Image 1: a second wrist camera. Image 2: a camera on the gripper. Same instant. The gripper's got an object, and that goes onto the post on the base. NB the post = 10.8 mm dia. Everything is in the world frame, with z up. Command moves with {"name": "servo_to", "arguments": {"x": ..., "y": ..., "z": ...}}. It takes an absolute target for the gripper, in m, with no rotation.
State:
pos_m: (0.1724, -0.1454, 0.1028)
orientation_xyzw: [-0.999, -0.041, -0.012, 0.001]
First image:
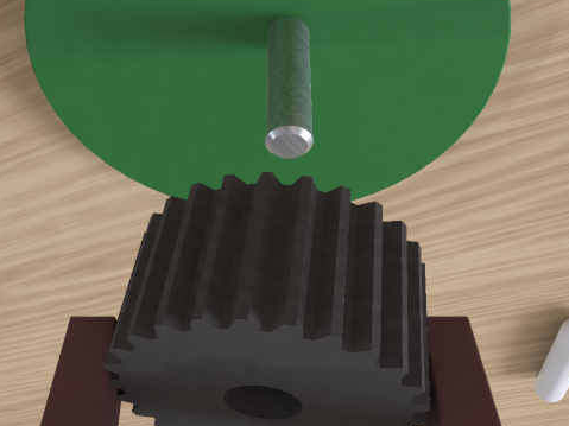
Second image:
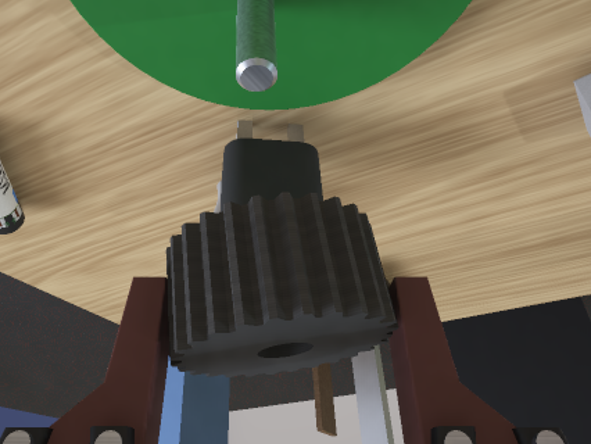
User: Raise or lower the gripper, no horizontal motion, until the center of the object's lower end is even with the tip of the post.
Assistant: {"name": "servo_to", "arguments": {"x": 0.1724, "y": -0.1454, "z": 0.0618}}
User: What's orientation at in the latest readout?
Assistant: [-0.999, -0.041, -0.012, 0.001]
